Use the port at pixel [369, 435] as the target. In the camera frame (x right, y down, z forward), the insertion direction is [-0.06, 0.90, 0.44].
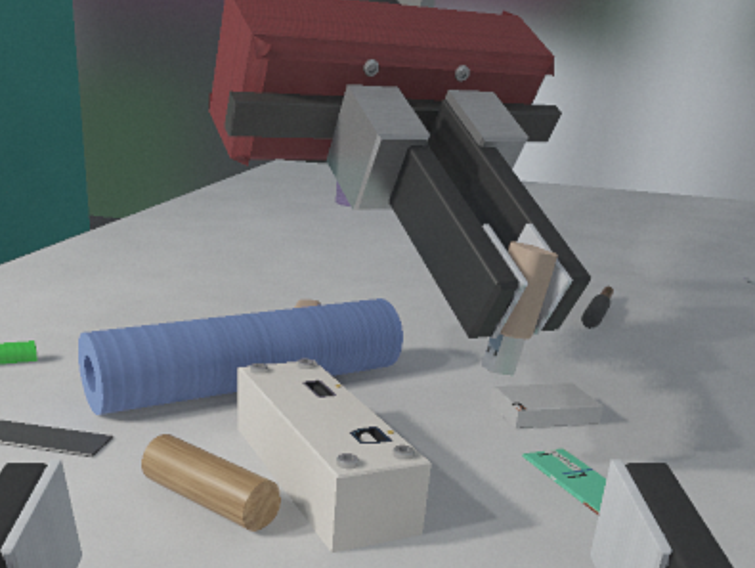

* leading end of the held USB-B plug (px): (496, 370)
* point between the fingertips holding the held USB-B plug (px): (531, 310)
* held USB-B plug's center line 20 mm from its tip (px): (516, 305)
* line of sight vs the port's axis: 65 degrees
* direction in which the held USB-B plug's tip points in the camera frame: [-0.21, 0.89, 0.40]
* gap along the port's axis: 15 mm
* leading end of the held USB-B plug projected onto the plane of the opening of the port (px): (489, 415)

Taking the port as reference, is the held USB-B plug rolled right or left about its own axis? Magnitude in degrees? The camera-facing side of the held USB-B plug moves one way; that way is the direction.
Can't tell exactly from this view: somewhere between 5 degrees left and 28 degrees right. I'd look again from closer, or from another side.

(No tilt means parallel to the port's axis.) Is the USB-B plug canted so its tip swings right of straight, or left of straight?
Left

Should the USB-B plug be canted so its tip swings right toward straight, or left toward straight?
Right

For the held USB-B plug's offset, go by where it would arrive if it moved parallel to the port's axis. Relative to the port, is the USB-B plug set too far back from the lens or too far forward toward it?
Too far back from the lens, 25 mm.

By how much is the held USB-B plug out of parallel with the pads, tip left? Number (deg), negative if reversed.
9
